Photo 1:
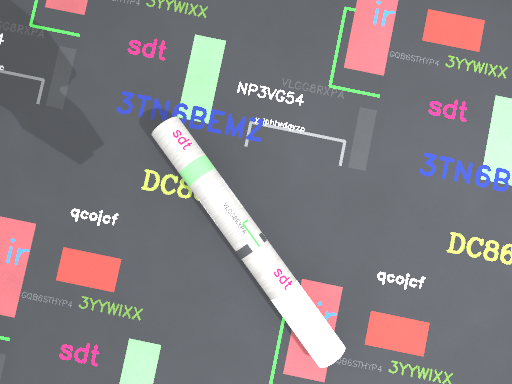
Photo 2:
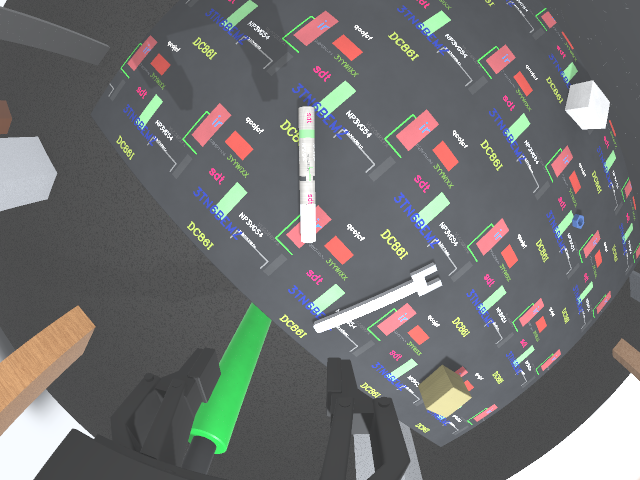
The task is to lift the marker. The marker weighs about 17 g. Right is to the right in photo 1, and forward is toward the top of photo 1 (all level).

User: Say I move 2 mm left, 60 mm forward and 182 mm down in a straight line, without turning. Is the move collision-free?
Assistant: No.
